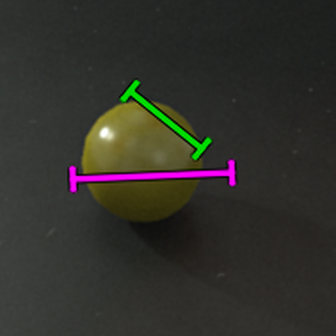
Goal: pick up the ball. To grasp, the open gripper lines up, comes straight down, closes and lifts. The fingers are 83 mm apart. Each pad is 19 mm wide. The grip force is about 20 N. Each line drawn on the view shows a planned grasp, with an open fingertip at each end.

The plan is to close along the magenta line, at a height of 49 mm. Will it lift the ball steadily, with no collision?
No.
